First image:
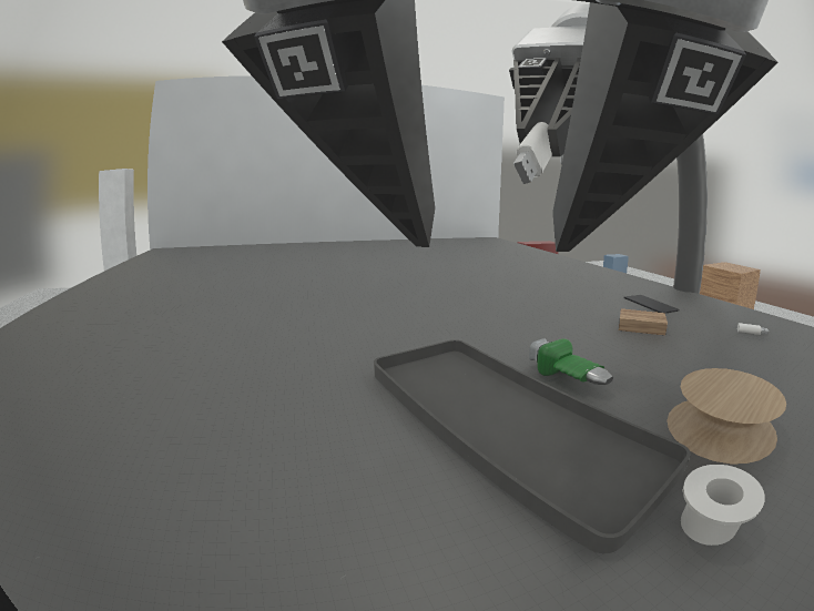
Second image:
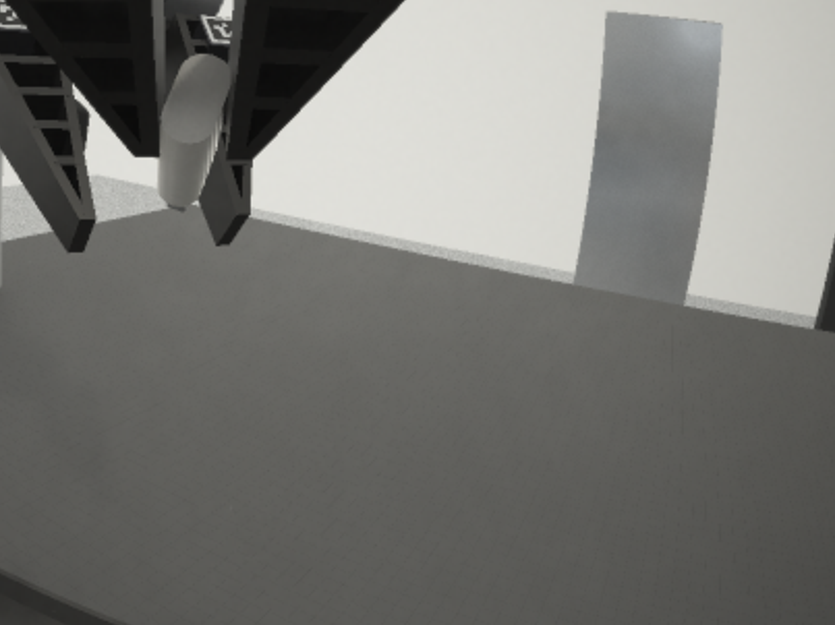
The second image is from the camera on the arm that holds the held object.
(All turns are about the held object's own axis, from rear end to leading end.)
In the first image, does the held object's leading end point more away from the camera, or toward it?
Toward
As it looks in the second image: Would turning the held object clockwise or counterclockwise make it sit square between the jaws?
Counterclockwise
